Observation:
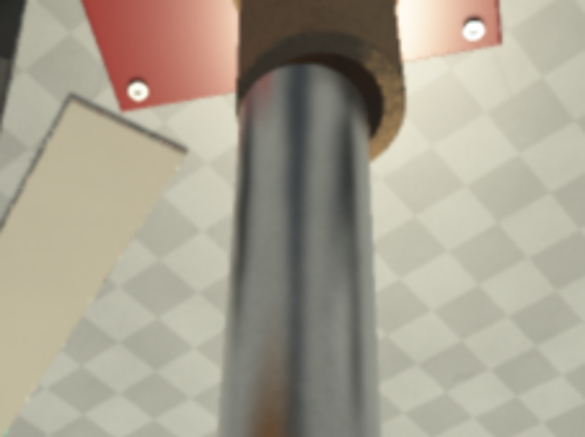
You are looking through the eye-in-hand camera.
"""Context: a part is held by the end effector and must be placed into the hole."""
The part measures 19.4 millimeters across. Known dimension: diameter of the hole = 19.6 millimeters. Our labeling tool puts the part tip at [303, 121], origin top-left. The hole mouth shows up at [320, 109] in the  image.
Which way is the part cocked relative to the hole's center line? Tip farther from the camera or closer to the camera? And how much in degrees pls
1° farther

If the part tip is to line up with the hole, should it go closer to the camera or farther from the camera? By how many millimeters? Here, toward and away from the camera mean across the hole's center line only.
1 mm farther

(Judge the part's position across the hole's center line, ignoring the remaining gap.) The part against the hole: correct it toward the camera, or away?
away

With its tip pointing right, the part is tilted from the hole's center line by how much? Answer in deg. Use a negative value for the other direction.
1

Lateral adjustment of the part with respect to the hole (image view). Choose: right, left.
Right

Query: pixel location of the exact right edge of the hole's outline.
[384, 106]

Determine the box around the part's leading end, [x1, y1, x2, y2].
[239, 64, 367, 174]

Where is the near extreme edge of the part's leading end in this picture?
[301, 64]

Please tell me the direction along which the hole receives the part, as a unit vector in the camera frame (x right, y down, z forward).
[0.00, -0.78, 0.62]

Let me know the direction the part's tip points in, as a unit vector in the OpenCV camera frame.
[0.02, -0.77, 0.64]

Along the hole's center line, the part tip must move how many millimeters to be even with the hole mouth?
4 mm

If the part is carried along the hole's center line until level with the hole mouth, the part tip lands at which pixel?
[303, 105]

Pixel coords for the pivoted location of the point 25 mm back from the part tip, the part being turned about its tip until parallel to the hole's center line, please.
[305, 230]

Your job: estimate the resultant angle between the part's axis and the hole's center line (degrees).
2
